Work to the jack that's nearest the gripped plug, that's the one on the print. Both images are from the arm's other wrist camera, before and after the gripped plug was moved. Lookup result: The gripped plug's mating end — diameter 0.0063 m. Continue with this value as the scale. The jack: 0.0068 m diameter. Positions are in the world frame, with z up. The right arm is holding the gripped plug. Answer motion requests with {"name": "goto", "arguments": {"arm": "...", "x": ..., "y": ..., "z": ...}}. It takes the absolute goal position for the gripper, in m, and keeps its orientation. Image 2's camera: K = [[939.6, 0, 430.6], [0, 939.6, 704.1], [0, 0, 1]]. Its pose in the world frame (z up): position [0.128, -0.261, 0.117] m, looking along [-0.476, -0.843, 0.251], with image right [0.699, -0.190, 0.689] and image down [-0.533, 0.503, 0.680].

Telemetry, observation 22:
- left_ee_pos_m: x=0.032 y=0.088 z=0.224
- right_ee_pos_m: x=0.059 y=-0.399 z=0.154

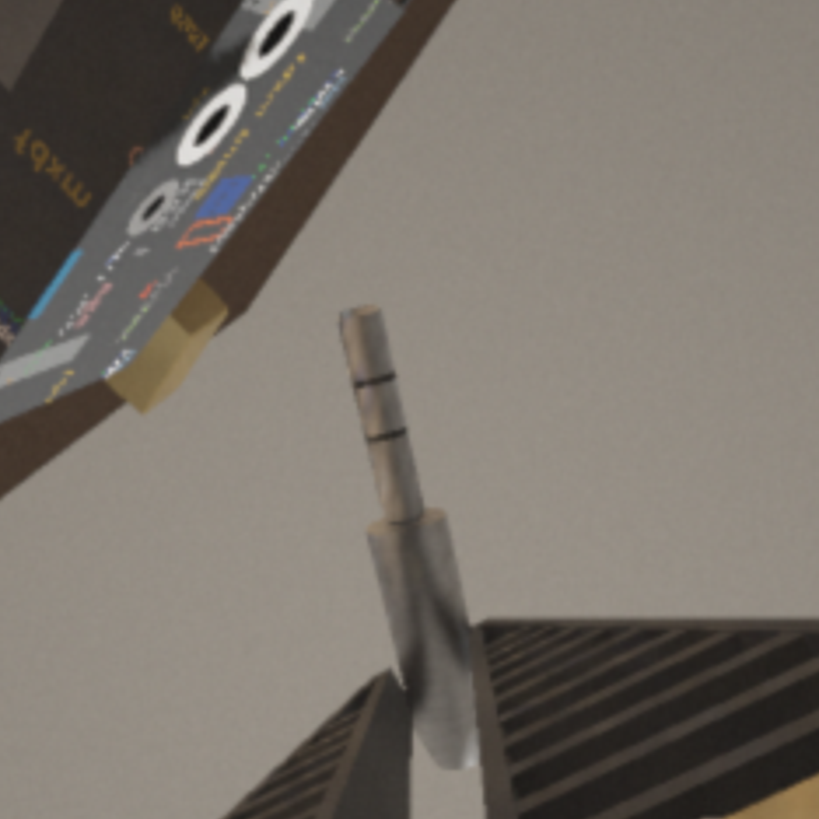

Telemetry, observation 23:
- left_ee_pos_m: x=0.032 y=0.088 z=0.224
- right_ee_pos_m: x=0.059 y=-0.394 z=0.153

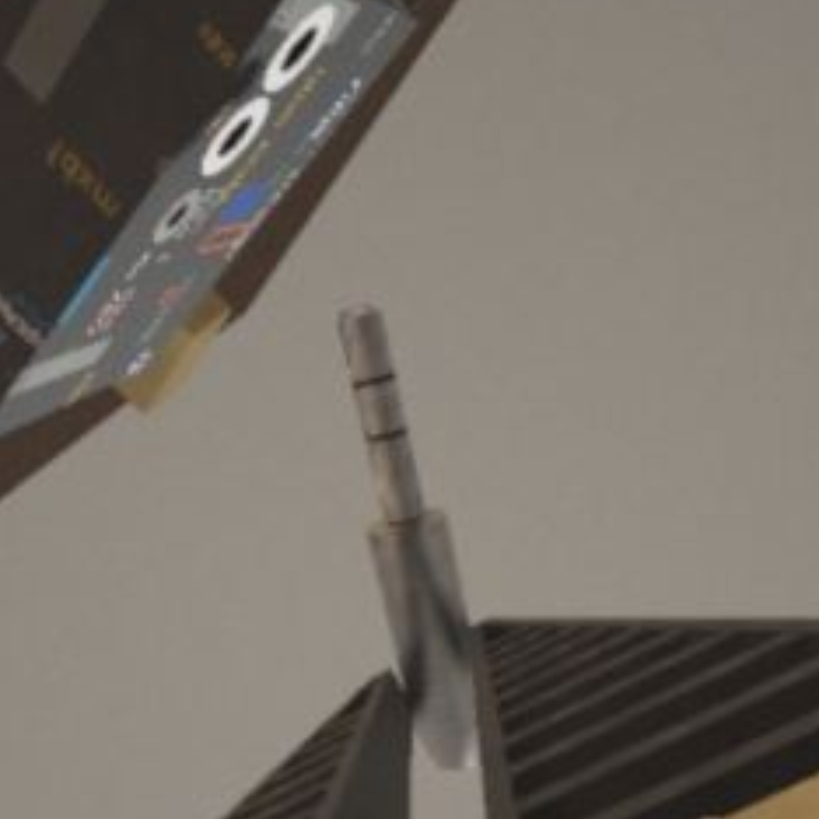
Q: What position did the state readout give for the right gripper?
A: x=0.059 y=-0.394 z=0.153
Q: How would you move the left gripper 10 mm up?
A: {"name": "goto", "arguments": {"arm": "left", "x": 0.032, "y": 0.088, "z": 0.234}}
